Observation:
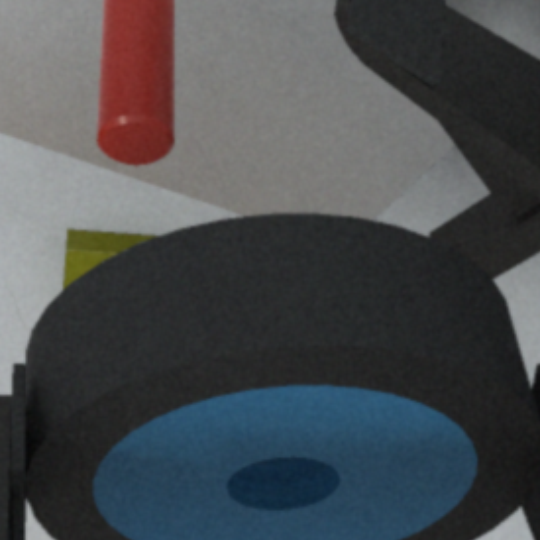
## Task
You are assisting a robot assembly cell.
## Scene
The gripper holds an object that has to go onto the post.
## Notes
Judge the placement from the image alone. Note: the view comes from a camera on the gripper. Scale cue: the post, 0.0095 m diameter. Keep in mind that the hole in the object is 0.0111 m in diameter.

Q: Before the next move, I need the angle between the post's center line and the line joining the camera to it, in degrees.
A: 51
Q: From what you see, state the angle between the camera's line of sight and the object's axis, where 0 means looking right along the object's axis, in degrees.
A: 59
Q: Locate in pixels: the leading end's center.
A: [264, 352]
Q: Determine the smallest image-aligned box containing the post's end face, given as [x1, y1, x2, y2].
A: [101, 123, 169, 165]
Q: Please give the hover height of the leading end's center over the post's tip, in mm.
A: 30
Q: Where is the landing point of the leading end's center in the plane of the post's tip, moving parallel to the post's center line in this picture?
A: [253, 133]
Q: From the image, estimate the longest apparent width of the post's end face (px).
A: 67
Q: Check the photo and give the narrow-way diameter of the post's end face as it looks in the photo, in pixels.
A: 42
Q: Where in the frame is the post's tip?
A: [135, 144]
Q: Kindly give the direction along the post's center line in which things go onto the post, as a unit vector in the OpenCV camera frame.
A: [0.07, -0.70, 0.71]
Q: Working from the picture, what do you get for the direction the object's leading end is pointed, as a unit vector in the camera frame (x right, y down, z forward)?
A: [-0.01, -0.70, 0.72]
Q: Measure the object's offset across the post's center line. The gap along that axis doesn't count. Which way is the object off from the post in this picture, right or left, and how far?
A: Right, 14 mm
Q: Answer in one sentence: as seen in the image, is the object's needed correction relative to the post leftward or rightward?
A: Its needed correction is leftward.
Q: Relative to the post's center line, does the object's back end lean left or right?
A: Right
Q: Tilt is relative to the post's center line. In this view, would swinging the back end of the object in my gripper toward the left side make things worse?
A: No
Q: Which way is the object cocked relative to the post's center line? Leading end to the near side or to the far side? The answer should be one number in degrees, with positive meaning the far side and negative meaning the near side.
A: 0
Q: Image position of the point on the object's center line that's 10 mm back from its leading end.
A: [277, 441]
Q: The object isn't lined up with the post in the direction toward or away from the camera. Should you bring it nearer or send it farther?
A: Farther
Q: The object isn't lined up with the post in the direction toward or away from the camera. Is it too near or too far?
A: Too near
